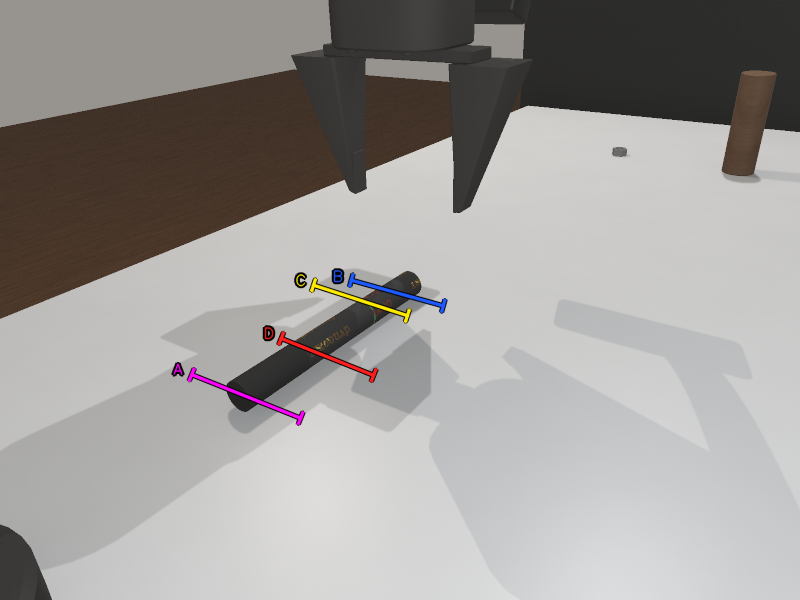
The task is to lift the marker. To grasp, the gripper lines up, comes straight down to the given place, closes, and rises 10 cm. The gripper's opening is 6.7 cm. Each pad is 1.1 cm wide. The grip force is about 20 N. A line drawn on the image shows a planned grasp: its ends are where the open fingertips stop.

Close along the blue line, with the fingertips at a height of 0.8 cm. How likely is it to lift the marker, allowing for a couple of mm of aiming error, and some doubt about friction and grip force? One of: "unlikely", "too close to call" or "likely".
likely
